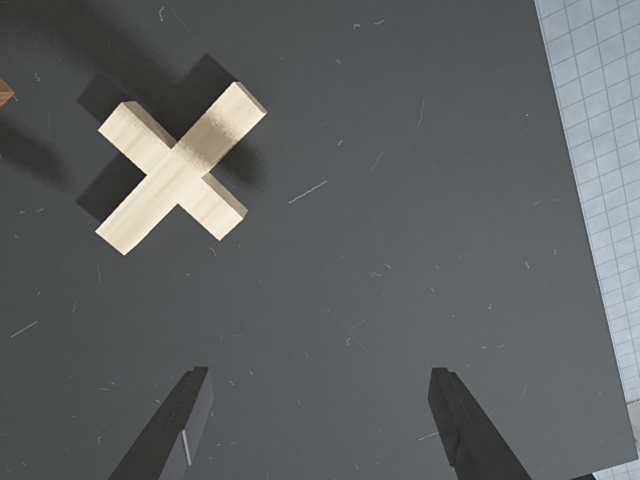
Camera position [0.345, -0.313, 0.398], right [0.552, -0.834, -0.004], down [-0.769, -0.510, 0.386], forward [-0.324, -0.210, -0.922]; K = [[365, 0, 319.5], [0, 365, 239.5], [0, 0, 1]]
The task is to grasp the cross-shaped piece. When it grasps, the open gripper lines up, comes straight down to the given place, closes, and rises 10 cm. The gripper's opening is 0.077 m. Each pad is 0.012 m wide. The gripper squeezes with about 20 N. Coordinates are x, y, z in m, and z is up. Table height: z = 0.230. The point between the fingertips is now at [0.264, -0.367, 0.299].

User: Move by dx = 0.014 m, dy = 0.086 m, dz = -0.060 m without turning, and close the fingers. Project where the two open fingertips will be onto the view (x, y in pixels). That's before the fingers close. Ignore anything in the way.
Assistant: [90, 179] and [263, 179]

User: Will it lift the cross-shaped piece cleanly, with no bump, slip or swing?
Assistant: Yes.
